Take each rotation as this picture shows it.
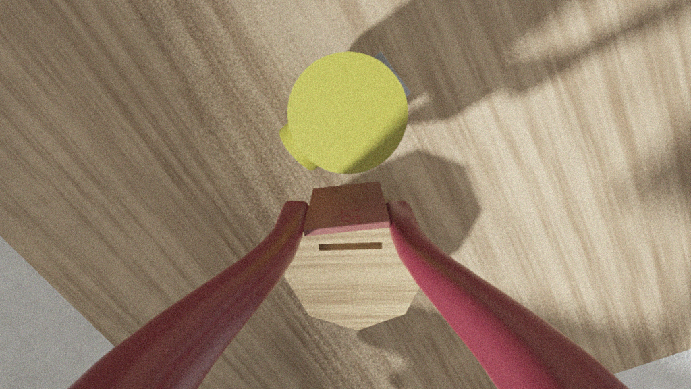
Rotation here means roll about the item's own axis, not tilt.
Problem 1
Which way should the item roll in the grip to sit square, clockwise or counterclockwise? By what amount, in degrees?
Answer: clockwise, 7°
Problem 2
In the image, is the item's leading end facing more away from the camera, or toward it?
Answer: away
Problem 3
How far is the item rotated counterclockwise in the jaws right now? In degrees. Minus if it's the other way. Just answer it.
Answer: +7
